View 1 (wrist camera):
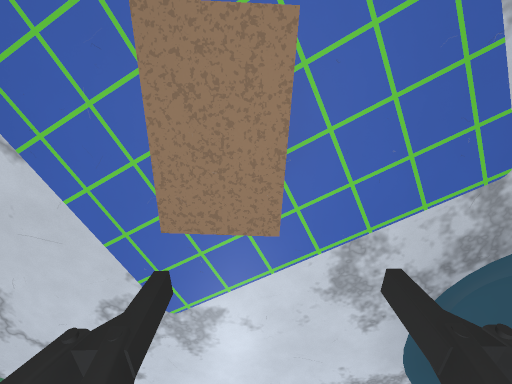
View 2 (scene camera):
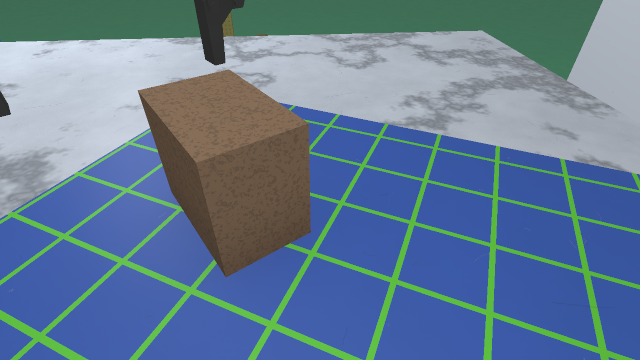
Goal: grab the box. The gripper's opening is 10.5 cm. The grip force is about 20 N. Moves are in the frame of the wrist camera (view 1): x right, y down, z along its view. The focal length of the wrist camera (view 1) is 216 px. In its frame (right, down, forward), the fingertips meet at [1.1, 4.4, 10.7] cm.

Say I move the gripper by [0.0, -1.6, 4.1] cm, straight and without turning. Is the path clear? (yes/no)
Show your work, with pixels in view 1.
Path of the gripper's tip: [277, 281] to [271, 233]
Height above the table: 6.2 cm to 1.8 cm
Nothing is in the way.
Answer: yes

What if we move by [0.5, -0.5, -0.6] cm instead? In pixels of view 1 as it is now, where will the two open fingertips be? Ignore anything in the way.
[177, 276] and [402, 274]

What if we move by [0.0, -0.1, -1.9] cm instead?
[152, 299] and [411, 297]

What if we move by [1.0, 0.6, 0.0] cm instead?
[192, 294] and [404, 292]

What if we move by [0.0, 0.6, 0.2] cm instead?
[172, 293] and [381, 291]

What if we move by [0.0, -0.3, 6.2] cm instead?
[202, 245] and [336, 244]

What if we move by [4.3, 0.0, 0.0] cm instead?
[257, 282] and [469, 280]

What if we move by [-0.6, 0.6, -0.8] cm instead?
[150, 303] and [379, 301]
